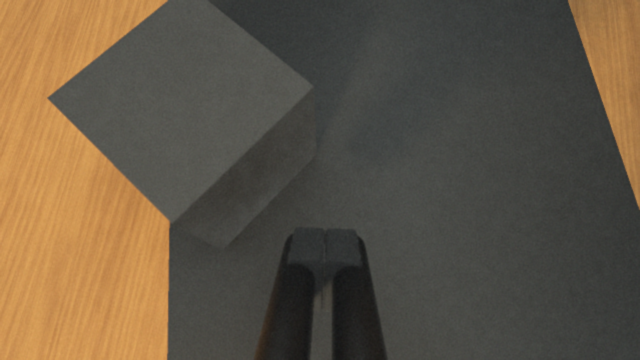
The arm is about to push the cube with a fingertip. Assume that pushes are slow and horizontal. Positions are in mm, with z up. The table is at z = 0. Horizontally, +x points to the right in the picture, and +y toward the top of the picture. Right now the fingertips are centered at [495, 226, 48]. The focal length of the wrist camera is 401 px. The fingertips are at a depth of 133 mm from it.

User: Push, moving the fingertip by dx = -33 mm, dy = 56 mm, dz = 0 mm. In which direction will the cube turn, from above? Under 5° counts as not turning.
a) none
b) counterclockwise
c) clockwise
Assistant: b
